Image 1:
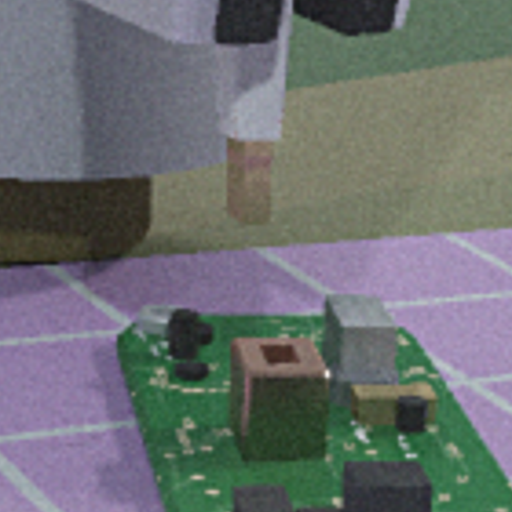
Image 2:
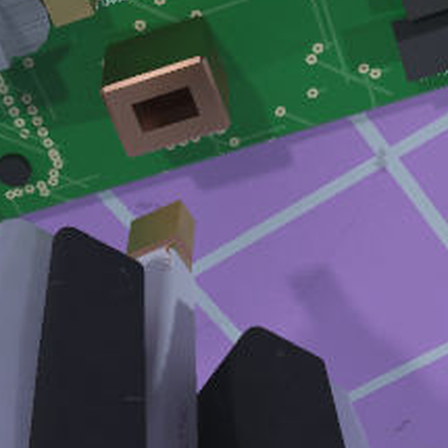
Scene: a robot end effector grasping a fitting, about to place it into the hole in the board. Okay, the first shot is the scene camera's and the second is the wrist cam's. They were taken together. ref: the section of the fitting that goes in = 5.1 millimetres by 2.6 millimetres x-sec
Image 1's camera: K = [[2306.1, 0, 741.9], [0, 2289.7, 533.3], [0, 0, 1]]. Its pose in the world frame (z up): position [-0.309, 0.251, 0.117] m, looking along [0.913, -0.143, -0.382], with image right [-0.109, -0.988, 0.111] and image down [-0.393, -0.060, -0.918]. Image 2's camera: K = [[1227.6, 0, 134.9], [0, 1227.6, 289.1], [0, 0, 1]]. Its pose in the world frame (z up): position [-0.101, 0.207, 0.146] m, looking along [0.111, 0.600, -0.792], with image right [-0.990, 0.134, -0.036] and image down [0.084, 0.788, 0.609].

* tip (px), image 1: (247, 218)
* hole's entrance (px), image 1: (280, 354)
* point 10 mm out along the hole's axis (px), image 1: (283, 255)
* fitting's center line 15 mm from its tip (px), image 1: (251, 61)
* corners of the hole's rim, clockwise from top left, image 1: (258, 344), (292, 344), (302, 363), (267, 364)
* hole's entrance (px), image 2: (165, 110)
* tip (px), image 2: (163, 220)
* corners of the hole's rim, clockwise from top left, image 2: (130, 104), (188, 86), (200, 115), (143, 133)
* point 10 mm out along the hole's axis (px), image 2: (163, 165)
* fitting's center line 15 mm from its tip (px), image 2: (150, 329)
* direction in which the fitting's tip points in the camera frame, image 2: [0.09, -0.62, 0.78]
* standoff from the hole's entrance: 13.3 mm
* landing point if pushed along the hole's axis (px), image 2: (165, 142)
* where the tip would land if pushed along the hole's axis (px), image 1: (243, 350)
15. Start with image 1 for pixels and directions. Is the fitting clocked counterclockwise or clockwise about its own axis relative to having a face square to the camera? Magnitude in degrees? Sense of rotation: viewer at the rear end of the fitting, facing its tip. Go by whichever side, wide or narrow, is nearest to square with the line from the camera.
Hard to tell from this view: probably between 3° counterclockwise and 35° counterclockwise. I'd look again from closer, or from another side.
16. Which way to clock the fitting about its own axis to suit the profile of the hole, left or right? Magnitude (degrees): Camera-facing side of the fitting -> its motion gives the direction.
left, 10°
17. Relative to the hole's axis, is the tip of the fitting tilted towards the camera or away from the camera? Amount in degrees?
towards, 3°
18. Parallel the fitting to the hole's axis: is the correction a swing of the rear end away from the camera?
no
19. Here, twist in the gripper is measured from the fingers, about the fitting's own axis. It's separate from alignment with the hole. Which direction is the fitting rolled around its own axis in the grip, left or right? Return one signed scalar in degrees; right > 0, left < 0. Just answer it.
-28
